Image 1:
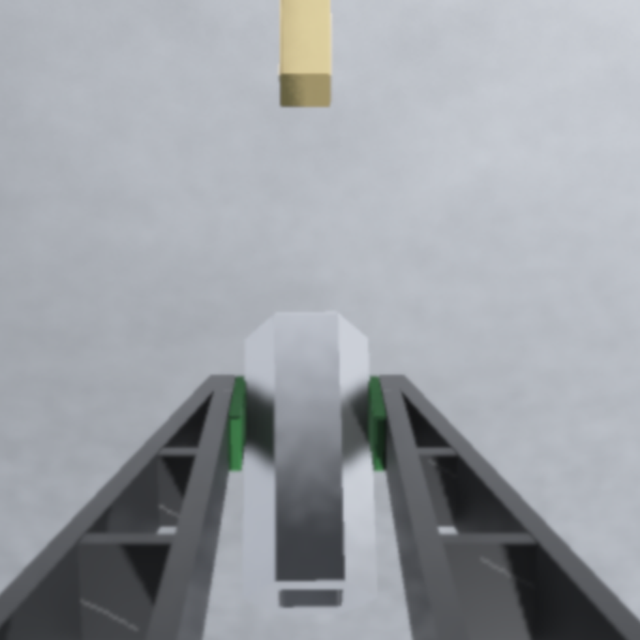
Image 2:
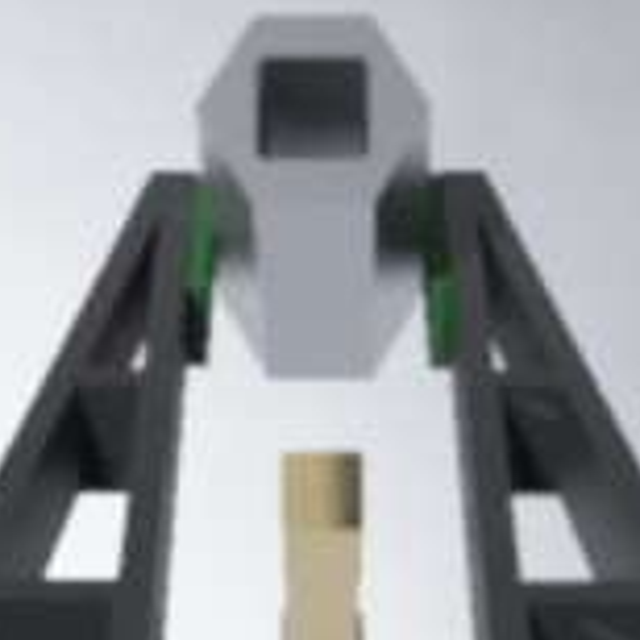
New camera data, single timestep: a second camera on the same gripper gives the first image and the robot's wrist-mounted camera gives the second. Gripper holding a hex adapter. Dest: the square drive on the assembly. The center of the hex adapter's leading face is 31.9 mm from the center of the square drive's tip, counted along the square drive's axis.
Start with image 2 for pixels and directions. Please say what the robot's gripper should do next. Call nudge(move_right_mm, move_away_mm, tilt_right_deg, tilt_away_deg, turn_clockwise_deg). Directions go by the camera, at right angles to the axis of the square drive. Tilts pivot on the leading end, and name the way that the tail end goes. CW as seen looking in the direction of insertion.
nudge(0.1, -4.4, 1, -1, 0)
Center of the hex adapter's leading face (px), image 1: (306, 336)
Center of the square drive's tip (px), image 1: (305, 90)
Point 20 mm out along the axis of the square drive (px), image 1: (305, 227)
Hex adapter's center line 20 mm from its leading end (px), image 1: (308, 500)
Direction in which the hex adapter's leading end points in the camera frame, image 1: [-0.01, -0.91, 0.42]
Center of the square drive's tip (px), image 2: (322, 490)
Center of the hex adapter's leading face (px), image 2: (320, 295)
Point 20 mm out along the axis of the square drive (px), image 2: (322, 411)
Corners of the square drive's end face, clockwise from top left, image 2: (281, 450), (362, 450), (363, 530), (281, 530)
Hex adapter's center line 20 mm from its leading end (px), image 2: (315, 180)
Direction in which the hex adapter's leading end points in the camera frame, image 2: [0.04, 0.49, 0.87]
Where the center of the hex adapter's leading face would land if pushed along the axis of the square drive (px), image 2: (320, 434)
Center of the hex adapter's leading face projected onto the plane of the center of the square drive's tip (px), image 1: (306, 113)
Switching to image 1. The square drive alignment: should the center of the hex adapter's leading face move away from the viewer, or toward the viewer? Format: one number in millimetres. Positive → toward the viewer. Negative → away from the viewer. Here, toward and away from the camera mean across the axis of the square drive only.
+4
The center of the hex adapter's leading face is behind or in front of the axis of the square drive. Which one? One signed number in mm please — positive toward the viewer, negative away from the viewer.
-4
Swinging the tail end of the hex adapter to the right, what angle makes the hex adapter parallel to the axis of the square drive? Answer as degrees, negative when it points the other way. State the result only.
-1
